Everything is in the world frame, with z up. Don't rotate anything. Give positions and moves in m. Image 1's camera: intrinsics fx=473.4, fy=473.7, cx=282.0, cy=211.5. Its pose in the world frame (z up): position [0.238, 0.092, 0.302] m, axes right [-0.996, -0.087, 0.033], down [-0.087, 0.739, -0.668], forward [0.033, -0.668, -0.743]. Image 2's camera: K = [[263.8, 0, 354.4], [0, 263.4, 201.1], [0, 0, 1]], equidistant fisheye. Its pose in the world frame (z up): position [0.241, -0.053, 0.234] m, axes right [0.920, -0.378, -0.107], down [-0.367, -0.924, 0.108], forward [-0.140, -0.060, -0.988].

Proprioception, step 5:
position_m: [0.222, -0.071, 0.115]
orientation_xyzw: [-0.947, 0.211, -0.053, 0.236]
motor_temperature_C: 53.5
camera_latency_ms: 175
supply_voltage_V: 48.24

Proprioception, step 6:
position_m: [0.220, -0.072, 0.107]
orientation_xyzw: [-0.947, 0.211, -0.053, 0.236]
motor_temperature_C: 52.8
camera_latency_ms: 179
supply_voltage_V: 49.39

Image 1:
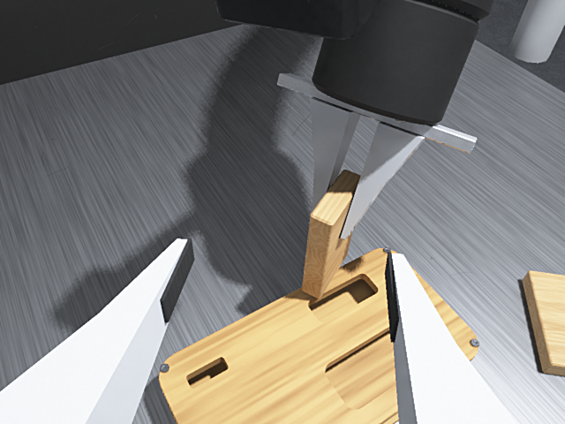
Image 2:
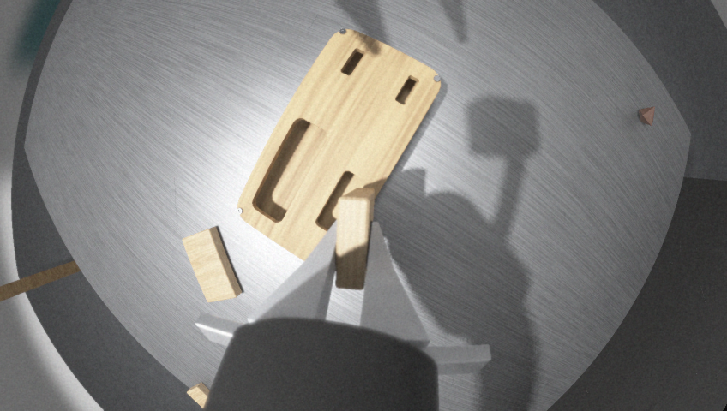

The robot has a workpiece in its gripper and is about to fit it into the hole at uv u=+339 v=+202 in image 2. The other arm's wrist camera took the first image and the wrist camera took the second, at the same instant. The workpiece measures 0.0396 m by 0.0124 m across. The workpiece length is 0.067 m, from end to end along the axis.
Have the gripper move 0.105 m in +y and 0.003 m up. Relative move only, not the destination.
[0.000, 0.105, 0.003]
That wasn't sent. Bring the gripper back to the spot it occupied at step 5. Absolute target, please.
[0.222, -0.071, 0.115]
